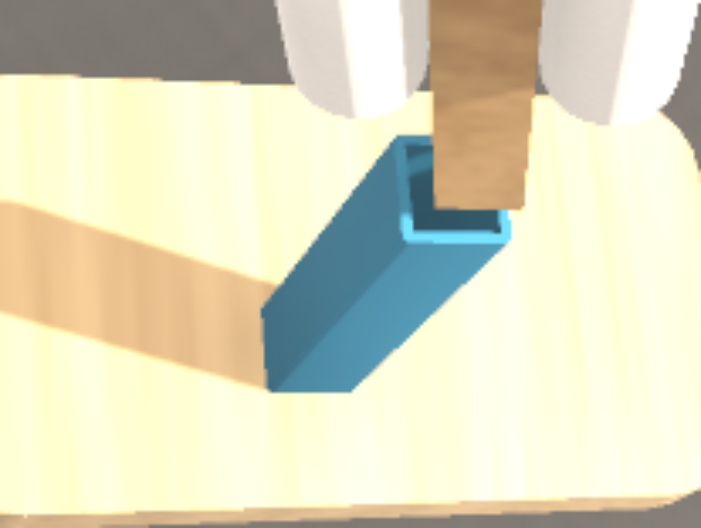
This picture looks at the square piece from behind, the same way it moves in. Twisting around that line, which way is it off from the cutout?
Clockwise.
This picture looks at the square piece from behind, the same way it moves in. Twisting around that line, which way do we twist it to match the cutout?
Counterclockwise.
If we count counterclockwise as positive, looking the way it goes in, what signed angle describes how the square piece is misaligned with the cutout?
-8°
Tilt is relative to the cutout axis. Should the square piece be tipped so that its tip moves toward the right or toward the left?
Its tip should move toward the left.
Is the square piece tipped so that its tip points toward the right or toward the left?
Its tip points toward the right.
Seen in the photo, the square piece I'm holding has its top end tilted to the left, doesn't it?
Yes
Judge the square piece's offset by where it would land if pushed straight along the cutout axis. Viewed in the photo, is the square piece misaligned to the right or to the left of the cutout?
Right
